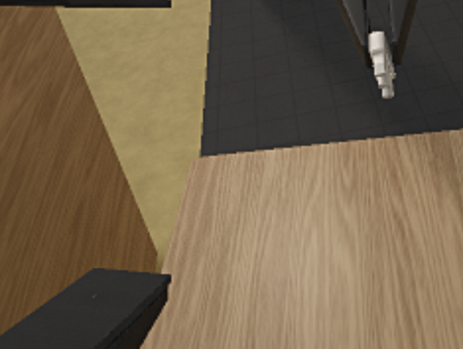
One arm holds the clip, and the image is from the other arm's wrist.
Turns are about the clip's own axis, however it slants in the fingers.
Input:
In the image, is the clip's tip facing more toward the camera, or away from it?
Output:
Toward
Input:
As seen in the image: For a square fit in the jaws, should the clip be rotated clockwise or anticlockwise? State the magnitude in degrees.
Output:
9.6 degrees clockwise
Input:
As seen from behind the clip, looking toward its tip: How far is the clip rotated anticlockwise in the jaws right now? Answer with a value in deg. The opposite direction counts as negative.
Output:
-9.6
